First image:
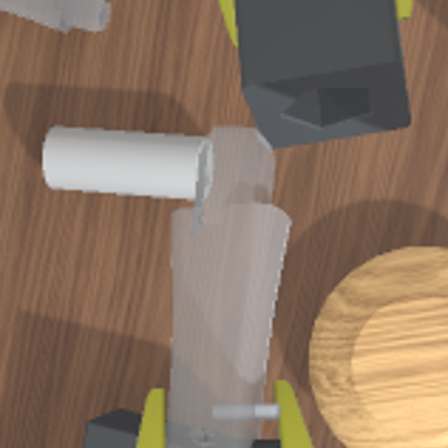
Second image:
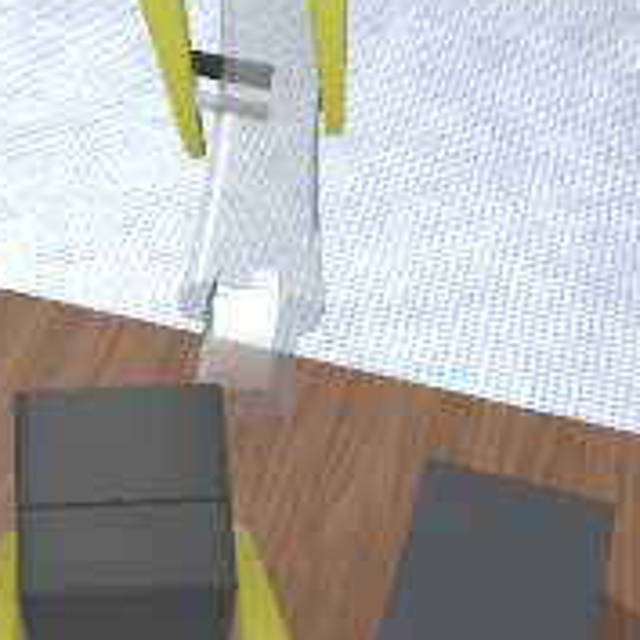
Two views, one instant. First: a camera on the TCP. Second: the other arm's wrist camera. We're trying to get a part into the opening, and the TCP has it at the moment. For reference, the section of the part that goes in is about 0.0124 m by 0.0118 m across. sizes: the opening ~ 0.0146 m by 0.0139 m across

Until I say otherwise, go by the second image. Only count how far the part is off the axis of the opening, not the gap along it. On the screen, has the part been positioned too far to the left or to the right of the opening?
It has been positioned too far to the right.

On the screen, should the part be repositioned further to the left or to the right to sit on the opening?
It should be repositioned further to the left.

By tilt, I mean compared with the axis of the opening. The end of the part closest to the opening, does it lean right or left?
It leans left.
